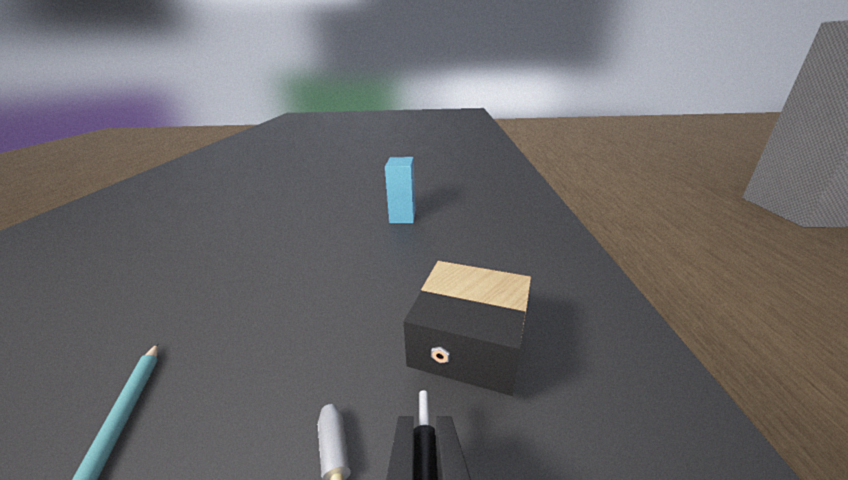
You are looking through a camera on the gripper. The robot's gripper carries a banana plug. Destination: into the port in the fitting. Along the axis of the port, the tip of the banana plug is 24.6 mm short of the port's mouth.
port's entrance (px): [439, 356]
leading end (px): [423, 392]
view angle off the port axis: 50 deg
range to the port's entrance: 19.0 cm
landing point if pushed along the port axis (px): [439, 353]
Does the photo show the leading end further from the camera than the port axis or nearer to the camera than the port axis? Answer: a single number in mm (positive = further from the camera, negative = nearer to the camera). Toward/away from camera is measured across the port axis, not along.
-2
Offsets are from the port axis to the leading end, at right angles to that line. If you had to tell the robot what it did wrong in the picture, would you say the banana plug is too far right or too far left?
I'd say it's too far left.
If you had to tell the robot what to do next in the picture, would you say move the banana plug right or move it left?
I'd say move it right.
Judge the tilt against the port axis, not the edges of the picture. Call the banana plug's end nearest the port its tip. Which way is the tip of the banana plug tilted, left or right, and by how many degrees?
Left, 20 degrees
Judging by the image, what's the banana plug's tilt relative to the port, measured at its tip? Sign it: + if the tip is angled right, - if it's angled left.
-20°
